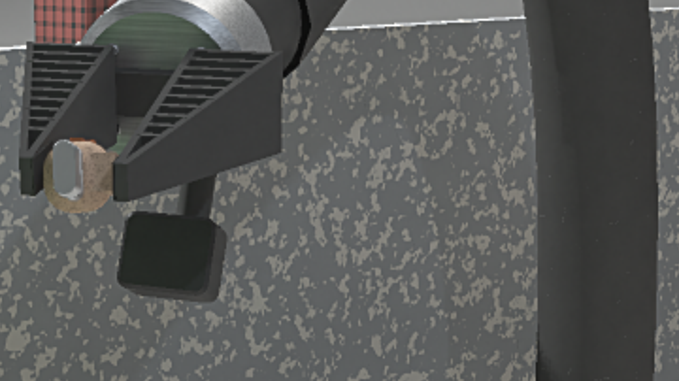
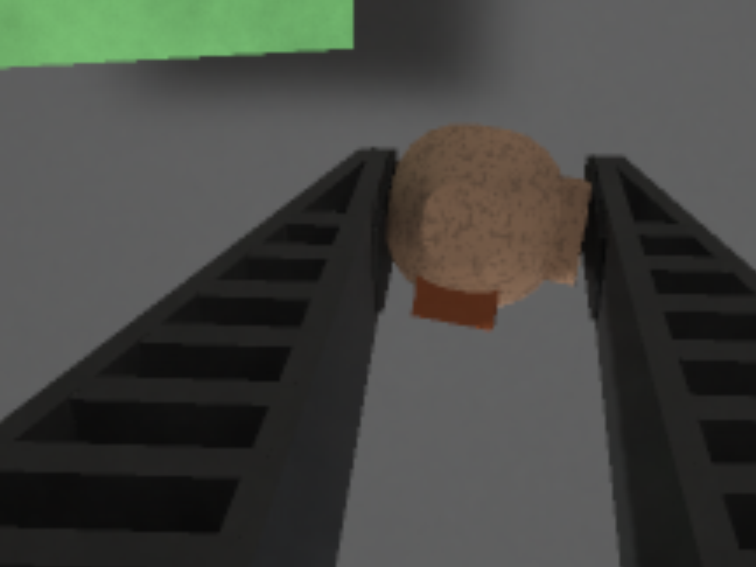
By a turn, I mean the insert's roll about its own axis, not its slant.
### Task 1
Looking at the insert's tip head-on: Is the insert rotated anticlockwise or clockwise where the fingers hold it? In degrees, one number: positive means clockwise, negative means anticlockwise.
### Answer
-7
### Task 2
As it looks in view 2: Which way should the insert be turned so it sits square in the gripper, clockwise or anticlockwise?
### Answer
Anticlockwise
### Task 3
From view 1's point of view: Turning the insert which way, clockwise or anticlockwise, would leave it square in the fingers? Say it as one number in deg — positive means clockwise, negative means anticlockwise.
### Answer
7
